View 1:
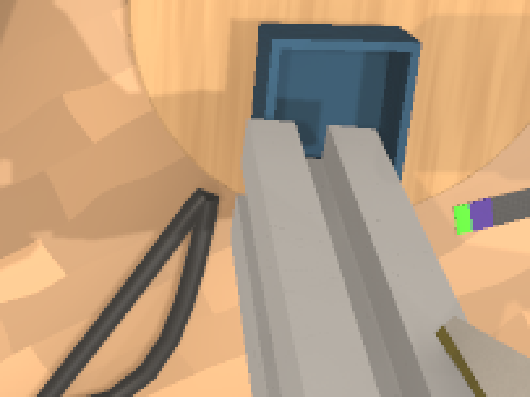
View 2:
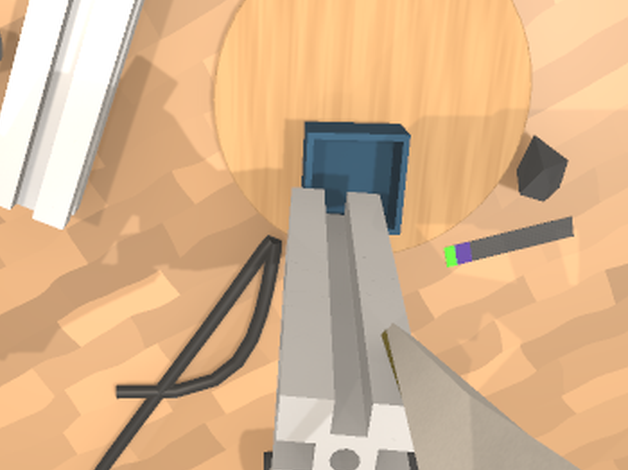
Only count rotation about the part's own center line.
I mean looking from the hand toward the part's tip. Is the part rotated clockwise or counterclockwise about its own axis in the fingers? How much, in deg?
Counterclockwise, 31 degrees
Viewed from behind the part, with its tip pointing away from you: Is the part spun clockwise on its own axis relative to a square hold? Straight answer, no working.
No
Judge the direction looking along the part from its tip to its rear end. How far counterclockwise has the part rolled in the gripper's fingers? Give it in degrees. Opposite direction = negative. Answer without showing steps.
-31
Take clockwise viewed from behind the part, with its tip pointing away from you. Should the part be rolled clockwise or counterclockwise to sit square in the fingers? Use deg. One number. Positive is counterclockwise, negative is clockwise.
-31
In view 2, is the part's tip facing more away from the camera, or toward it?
Away
